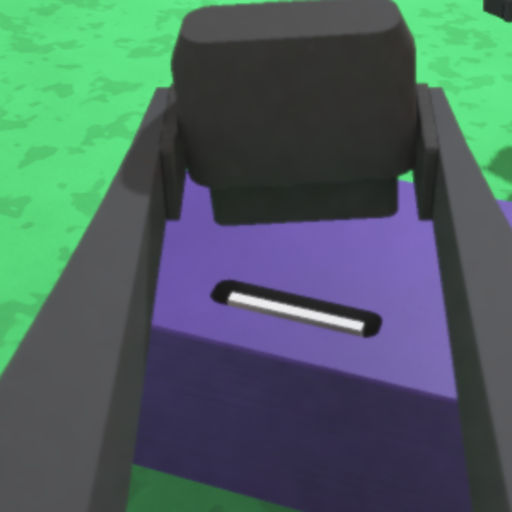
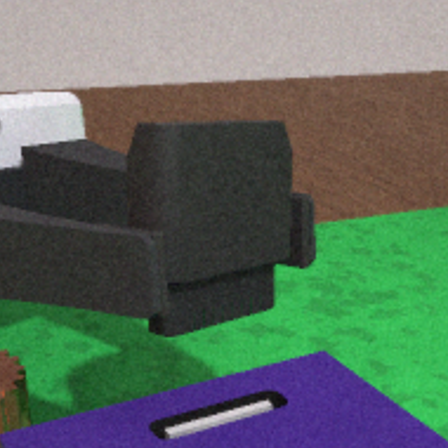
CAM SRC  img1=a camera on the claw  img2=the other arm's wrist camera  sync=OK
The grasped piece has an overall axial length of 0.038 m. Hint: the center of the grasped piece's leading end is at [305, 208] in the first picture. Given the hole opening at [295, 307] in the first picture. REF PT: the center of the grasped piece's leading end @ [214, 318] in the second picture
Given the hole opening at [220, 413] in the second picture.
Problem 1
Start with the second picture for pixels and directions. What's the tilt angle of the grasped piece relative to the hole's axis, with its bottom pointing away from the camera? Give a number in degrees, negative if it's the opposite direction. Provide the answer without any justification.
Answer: -10

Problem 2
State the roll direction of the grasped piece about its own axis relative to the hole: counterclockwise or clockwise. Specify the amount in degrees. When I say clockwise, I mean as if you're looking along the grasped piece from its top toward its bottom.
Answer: counterclockwise, 17°

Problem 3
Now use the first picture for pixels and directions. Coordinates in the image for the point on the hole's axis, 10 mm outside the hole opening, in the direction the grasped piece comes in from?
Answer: [298, 263]

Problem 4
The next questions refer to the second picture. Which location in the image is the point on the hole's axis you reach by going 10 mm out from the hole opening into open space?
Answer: [221, 373]

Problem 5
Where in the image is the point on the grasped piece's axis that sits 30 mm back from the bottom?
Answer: [214, 167]

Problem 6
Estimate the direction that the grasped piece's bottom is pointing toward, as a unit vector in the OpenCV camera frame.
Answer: [-0.01, 0.94, 0.34]

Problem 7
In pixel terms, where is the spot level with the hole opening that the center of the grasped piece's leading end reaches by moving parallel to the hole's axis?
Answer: [212, 411]

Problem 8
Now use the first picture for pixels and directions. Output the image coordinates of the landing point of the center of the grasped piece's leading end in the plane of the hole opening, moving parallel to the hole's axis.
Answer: [299, 312]

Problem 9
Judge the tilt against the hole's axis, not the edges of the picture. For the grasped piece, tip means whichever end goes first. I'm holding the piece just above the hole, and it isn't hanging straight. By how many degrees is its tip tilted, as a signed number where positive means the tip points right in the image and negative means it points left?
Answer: 6°
